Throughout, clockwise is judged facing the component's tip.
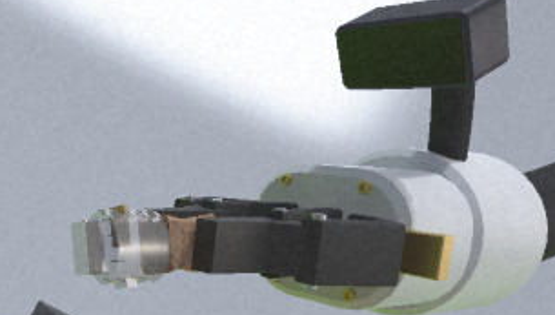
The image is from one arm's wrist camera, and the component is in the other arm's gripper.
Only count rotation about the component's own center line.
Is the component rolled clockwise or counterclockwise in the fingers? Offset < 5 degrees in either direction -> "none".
counterclockwise
